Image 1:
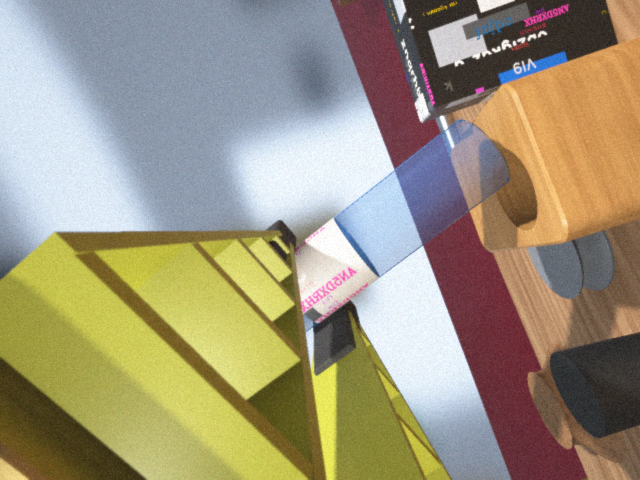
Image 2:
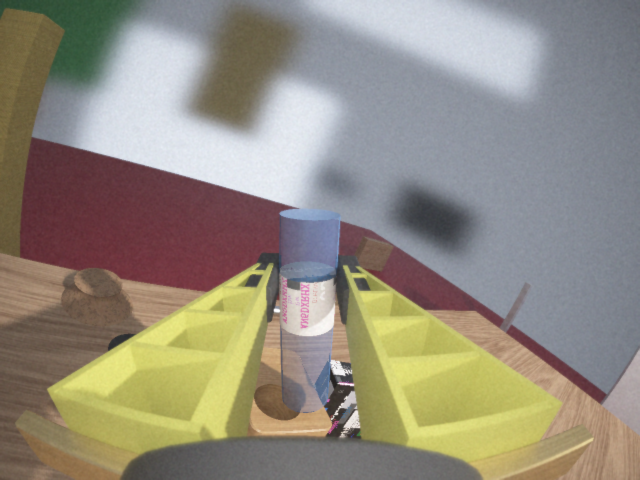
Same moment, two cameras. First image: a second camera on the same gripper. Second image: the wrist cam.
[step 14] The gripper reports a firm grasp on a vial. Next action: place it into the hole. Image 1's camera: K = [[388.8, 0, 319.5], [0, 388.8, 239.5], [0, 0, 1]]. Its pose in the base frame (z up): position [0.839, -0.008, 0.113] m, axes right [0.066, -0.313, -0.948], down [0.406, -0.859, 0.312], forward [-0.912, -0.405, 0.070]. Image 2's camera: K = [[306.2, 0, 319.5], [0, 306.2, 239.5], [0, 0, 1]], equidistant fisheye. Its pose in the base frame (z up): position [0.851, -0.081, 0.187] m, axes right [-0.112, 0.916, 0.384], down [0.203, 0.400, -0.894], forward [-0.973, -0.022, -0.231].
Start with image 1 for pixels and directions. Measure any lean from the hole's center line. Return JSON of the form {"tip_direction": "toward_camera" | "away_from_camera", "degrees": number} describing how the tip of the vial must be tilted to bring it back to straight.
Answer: {"tip_direction": "away_from_camera", "degrees": 5}
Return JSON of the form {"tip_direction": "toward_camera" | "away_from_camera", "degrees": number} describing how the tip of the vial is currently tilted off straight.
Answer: {"tip_direction": "toward_camera", "degrees": 5}
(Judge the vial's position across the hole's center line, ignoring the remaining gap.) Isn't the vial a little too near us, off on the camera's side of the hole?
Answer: No
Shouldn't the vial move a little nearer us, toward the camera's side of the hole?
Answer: Yes
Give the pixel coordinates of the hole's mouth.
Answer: (512, 190)
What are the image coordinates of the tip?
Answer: (483, 150)
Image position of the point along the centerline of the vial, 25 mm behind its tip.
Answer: (425, 194)
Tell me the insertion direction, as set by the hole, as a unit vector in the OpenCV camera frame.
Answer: [0.95, -0.31, -0.07]
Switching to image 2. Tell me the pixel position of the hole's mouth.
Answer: (277, 401)
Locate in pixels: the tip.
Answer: (304, 397)
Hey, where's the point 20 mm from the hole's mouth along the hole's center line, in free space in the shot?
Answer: (288, 379)
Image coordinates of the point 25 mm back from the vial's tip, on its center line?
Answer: (305, 367)
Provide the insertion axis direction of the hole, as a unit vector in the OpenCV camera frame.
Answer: [-0.38, 0.89, 0.23]
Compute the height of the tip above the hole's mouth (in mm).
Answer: 4.5
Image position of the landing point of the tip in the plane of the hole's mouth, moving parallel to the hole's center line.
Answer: (302, 402)
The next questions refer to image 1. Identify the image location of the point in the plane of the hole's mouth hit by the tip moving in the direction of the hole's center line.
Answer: (496, 145)
